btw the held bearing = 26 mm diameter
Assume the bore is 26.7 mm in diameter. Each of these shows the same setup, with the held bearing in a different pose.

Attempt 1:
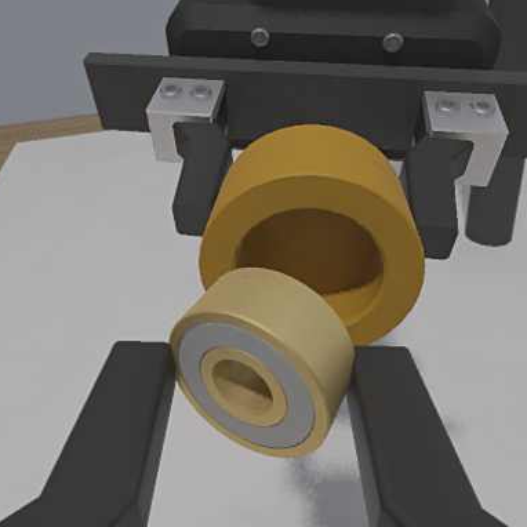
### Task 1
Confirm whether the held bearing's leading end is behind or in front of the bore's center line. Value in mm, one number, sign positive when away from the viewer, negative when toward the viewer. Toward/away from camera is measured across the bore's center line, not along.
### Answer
+2.3
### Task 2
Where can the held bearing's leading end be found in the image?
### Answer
(275, 338)
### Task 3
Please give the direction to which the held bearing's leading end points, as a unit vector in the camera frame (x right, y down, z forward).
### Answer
[0.47, -0.40, 0.78]

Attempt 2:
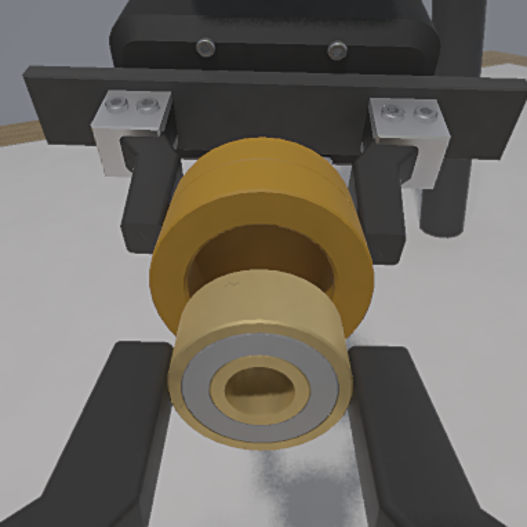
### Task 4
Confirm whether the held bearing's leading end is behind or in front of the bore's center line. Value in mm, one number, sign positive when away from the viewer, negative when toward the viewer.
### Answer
0.0
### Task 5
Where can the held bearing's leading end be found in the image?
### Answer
(260, 335)
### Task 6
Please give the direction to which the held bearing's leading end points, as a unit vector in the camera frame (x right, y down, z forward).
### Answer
[0.03, -0.46, 0.89]

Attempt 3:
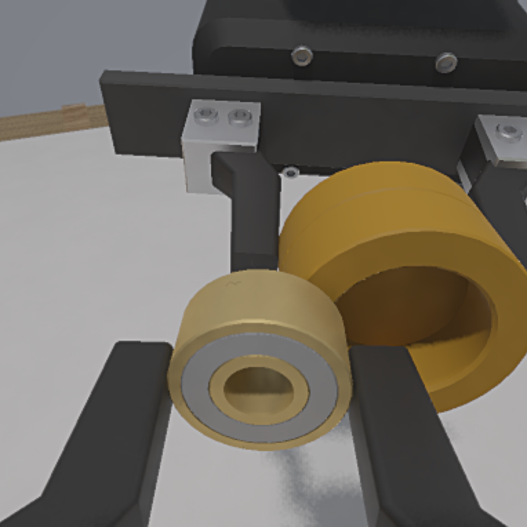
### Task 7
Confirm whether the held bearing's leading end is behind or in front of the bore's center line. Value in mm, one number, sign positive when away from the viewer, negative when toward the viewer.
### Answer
-5.1
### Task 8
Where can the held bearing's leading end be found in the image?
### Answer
(262, 335)
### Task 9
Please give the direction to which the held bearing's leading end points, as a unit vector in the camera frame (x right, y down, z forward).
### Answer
[0.06, -0.46, 0.89]
